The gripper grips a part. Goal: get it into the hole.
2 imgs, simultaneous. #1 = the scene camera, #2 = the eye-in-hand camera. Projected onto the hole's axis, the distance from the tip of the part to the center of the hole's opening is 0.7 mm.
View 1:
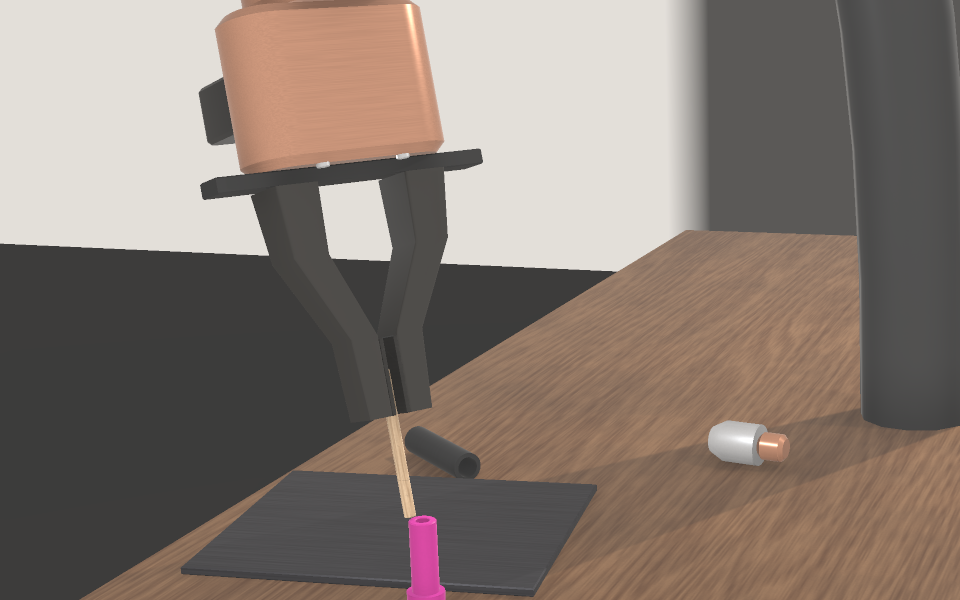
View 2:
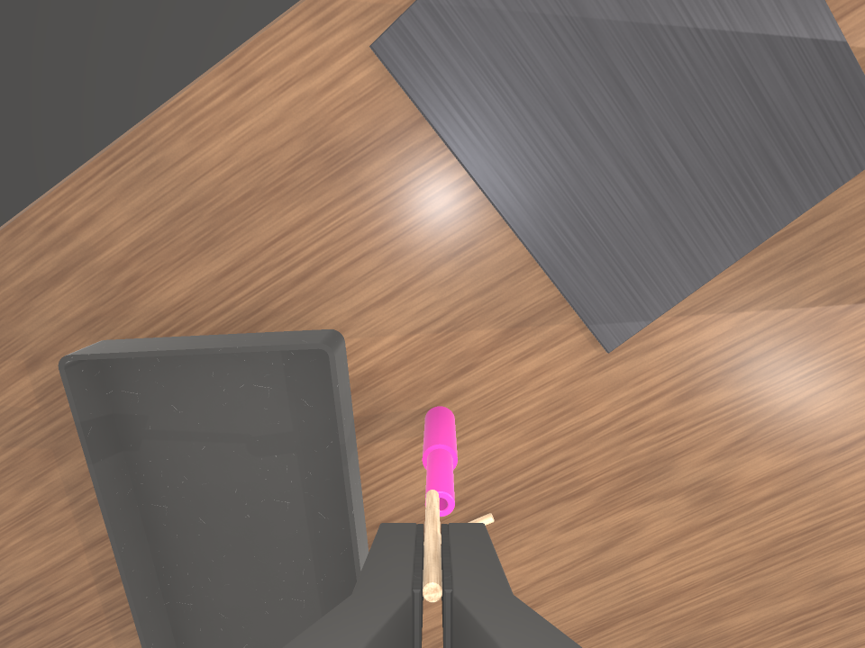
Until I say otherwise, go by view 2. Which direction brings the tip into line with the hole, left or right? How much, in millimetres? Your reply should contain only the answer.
2.6 mm right
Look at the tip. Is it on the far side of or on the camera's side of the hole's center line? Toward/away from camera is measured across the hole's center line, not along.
camera's side
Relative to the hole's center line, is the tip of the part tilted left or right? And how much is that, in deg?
1° left
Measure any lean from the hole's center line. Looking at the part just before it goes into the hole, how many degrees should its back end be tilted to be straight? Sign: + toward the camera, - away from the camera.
-16°
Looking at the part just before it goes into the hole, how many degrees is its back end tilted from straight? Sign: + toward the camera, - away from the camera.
+16°
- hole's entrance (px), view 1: (422, 520)
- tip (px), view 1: (410, 517)
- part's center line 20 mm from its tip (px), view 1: (400, 463)
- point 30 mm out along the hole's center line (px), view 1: (418, 442)
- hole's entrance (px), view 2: (439, 504)
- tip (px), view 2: (432, 495)
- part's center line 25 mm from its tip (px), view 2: (432, 529)
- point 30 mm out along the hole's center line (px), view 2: (440, 575)
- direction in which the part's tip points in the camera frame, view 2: [0.00, 0.00, 1.00]
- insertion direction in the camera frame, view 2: [0.02, -0.27, 0.96]
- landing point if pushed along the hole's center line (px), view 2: (432, 494)
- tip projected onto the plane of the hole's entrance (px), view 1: (410, 518)
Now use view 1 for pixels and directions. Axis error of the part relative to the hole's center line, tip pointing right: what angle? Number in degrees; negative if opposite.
7
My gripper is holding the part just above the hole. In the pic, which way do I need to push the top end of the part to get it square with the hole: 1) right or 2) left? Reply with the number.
1
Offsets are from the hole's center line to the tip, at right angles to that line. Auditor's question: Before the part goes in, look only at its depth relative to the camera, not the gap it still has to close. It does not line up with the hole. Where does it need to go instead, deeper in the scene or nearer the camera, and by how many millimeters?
Nearer the camera, 2.1 mm
